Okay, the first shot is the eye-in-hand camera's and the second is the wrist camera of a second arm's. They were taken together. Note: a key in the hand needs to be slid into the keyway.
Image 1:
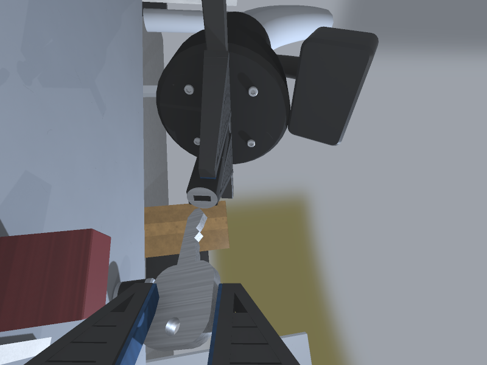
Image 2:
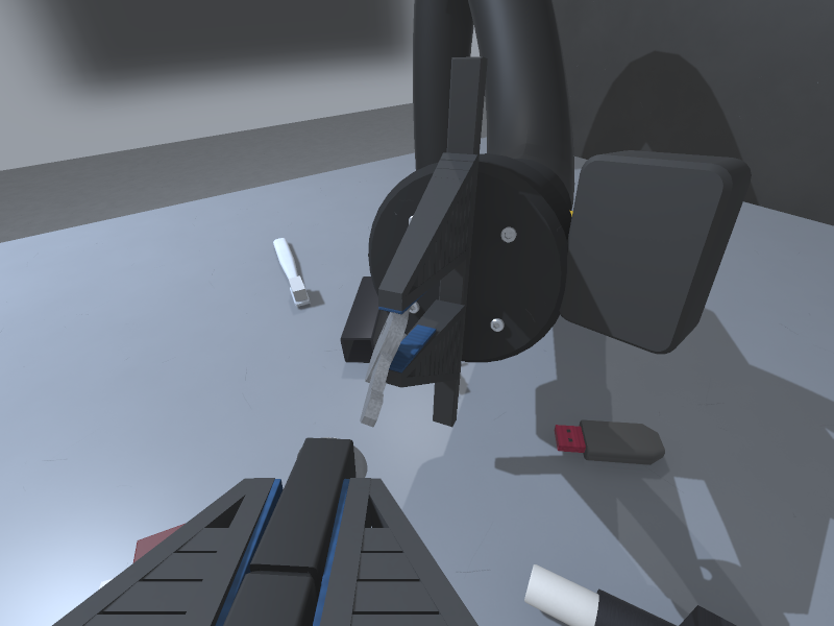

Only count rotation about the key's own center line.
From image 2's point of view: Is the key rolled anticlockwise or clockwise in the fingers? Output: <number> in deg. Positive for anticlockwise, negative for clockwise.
-22
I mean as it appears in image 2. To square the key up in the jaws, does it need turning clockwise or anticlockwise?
Anticlockwise
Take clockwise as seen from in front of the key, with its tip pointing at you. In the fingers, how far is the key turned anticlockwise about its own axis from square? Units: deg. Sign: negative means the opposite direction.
-22
